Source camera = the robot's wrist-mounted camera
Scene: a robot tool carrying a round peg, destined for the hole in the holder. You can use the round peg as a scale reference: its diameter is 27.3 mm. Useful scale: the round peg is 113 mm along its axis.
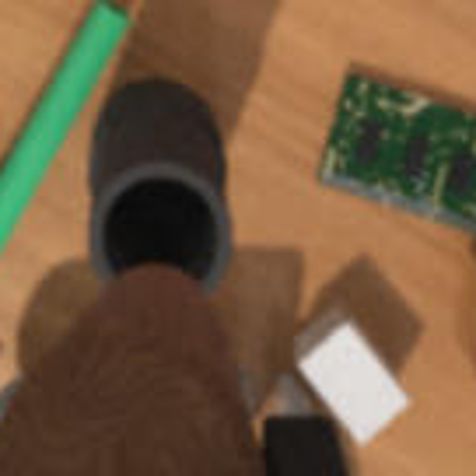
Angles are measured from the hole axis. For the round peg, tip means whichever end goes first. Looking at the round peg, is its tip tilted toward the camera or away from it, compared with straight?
away
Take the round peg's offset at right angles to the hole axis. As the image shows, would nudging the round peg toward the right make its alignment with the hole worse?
No
